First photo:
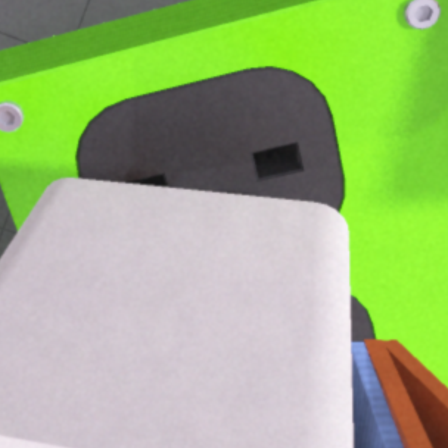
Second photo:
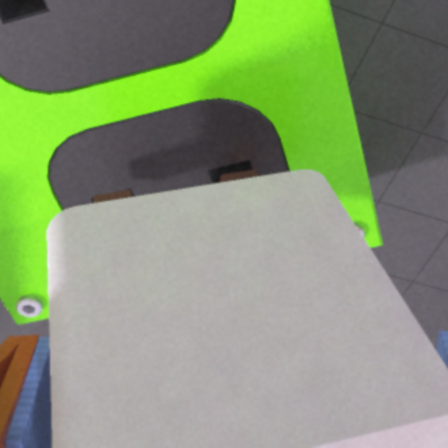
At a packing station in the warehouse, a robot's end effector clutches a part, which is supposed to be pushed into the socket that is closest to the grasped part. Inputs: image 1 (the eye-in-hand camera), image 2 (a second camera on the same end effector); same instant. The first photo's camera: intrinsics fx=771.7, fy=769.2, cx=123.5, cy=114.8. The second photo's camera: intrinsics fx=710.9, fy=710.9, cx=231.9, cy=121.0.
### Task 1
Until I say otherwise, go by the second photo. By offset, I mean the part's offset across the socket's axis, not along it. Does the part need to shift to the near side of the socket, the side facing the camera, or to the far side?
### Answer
far
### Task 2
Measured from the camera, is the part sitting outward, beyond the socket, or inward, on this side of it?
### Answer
Inward
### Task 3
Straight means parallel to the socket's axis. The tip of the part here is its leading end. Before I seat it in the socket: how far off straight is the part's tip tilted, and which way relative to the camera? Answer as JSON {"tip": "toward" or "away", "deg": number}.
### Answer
{"tip": "away", "deg": 5}
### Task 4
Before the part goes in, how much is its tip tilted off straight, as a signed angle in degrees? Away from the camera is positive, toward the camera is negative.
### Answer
+5°
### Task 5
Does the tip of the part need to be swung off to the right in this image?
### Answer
Yes.
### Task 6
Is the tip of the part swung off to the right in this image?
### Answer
No.
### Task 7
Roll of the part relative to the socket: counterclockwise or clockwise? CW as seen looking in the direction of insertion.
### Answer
Clockwise
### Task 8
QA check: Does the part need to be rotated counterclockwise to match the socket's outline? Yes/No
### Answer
Yes
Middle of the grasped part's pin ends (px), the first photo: (207, 200)
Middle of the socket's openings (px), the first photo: (210, 177)
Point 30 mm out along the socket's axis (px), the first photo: (228, 282)
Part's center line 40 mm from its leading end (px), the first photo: (156, 379)
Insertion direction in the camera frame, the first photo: [0.03, -0.37, 0.93]
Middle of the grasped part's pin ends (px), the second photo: (176, 190)
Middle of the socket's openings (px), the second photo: (173, 190)
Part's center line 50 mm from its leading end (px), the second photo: (250, 433)
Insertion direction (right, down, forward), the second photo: [-0.02, -0.55, 0.84]
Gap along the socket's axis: 3 mm
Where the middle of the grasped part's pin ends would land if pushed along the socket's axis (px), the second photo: (177, 179)
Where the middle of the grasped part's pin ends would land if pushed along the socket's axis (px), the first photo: (206, 191)
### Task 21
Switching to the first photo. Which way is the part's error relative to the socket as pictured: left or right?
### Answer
Left
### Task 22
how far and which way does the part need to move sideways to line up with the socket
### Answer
1 mm right
